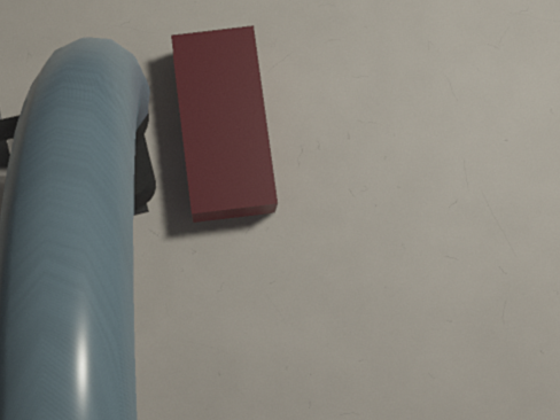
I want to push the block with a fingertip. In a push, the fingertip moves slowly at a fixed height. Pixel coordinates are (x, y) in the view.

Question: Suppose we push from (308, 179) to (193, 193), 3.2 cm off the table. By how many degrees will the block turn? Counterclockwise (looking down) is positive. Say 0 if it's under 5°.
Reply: -40

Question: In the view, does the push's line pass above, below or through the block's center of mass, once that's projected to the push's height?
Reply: Below it

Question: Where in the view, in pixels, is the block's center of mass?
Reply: (223, 124)

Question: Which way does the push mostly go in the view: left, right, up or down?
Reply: left
